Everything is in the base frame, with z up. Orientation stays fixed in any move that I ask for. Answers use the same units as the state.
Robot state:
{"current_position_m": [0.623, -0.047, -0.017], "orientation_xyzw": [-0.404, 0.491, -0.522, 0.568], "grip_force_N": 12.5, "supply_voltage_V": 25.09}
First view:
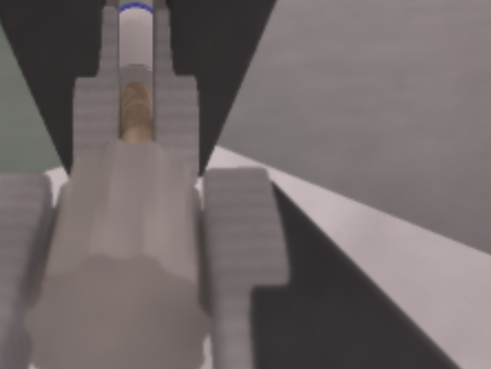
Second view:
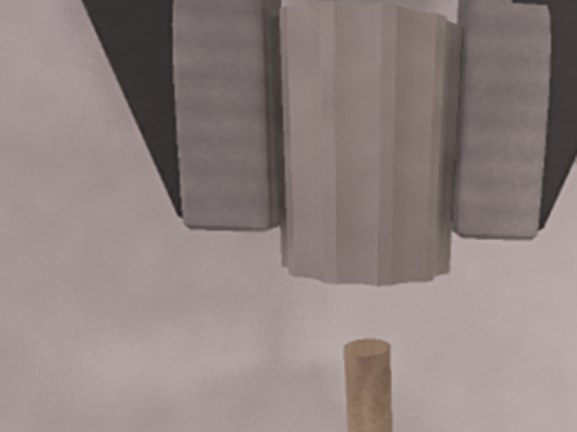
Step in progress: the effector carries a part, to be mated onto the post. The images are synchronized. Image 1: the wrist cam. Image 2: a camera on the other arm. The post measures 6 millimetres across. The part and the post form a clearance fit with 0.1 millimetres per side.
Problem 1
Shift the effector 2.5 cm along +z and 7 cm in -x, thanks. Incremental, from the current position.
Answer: [-0.070, 0.000, 0.025]
